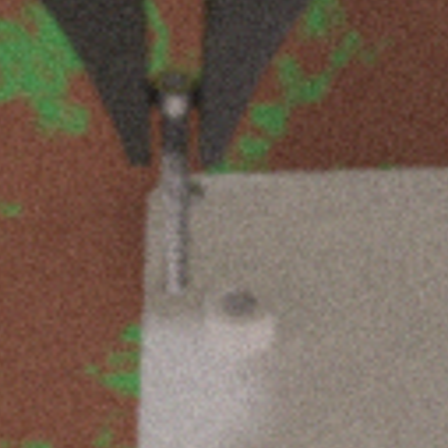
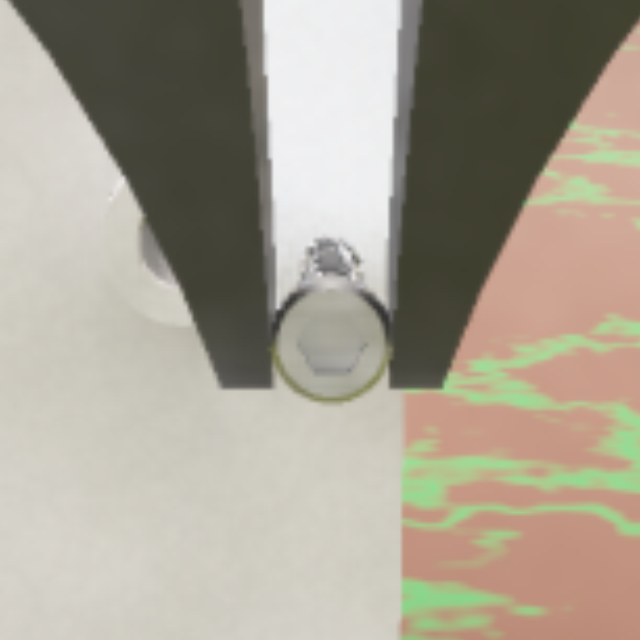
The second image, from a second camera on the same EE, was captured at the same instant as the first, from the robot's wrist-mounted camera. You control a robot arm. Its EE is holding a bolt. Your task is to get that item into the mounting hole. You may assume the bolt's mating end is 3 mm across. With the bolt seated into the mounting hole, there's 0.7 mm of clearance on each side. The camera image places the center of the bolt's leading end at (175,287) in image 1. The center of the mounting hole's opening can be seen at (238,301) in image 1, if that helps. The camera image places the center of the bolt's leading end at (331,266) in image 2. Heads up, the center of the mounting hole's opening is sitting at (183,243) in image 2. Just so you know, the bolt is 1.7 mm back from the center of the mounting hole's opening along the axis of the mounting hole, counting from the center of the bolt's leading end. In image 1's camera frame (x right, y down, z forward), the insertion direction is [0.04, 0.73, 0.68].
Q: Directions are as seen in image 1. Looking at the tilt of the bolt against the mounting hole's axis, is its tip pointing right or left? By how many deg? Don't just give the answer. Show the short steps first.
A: Tip at (175,287)
20 mm back along its center line: (175,140)
If it were straight, that would be at (167,132)
The difference has a component of 7.6 px right
At about 10.08 px/mm, that's 7.6 / 10.08 = 0.8 mm
Its rear end leans asin(0.8 / 20) = 2° that way, so its tip points left
Answer: left, 2 degrees
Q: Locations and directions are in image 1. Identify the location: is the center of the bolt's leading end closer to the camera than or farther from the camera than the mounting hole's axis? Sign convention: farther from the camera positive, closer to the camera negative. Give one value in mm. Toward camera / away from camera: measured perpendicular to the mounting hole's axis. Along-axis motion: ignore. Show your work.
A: Tip at (175,287), mounting hole at (238,301)
Gap along the axis ≈ 1.7 mm
Pushed straight in, it lands at (175,298)
Its miss has a component of 4.3 px farther from the camera
Scale that way ≈ 5.77 px/mm
Offset = 4.3 / 5.77 = 0.7 mm
Answer: 0.7
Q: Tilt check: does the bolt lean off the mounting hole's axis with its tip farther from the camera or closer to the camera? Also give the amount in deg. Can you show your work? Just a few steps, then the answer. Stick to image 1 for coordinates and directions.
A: If it were straight, the bolt would be seen about 50° from end-on
It's seen about 46° from end-on
Its rear end leans 50 - 46 = 4° closer to the camera, so its tip points farther from the camera
Answer: farther, 4 degrees
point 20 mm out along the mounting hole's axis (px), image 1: (240,149)
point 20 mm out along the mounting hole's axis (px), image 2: (172,325)
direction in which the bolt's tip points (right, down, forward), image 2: [0.00, -0.32, 0.95]
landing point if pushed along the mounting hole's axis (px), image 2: (330,260)
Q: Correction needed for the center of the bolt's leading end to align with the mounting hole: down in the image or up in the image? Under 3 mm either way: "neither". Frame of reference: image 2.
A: neither
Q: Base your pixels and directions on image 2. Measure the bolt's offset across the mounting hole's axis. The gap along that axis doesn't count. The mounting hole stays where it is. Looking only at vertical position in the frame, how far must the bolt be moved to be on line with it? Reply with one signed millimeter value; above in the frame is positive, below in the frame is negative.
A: +0.8 mm
